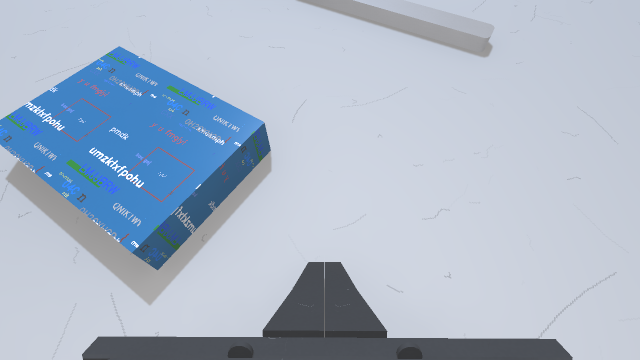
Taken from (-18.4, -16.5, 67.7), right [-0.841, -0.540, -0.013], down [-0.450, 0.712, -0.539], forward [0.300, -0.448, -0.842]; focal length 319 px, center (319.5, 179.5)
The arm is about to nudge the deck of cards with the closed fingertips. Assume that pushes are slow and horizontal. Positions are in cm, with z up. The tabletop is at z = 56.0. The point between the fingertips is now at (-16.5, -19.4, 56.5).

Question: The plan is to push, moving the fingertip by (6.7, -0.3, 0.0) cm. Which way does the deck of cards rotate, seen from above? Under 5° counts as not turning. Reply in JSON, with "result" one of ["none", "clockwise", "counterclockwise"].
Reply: {"result": "none"}

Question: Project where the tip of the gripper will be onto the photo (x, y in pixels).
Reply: (193, 177)
